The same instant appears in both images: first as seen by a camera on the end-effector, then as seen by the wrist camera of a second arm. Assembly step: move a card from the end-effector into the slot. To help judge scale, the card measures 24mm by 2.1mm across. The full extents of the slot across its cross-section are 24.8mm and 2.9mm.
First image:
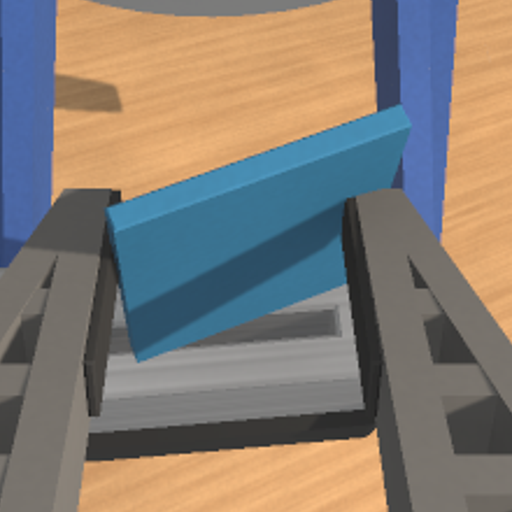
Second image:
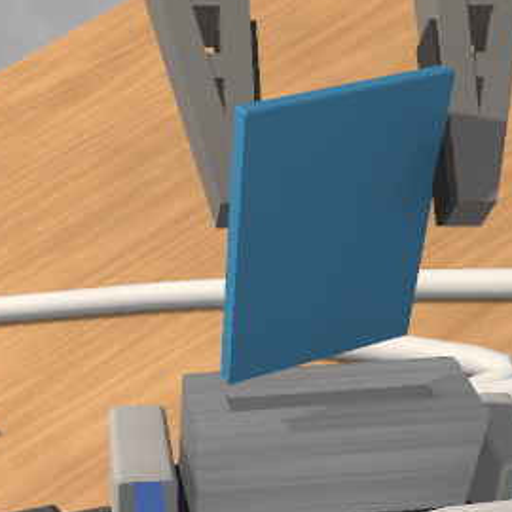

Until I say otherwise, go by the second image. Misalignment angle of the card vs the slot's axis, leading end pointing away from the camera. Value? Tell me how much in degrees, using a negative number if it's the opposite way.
1
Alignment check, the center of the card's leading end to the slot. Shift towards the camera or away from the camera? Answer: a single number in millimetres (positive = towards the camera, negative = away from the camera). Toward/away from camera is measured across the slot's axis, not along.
-0.7
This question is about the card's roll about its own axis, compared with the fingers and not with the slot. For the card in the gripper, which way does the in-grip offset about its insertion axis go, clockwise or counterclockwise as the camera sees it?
counterclockwise
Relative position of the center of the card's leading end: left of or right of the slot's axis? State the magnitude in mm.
2.6 mm left
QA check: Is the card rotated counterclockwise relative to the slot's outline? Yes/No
Yes
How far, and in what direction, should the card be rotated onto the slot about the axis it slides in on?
17 degrees clockwise
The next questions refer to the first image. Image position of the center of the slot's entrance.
(219, 330)
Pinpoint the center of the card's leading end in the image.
(245, 312)
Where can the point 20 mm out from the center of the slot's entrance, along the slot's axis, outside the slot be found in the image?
(218, 258)
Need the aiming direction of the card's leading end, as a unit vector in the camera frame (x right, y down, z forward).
[-0.02, 0.37, 0.93]
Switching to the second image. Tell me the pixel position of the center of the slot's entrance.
(332, 395)
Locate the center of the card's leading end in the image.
(315, 355)
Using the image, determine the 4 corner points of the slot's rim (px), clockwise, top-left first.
(229, 395), (428, 381), (436, 395), (233, 409)
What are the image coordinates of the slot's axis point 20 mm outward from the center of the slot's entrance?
(355, 246)
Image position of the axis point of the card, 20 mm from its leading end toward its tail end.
(334, 199)
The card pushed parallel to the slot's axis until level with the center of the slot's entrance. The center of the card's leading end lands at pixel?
(310, 395)
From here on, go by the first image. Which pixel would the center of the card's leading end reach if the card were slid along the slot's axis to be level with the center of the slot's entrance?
(244, 330)
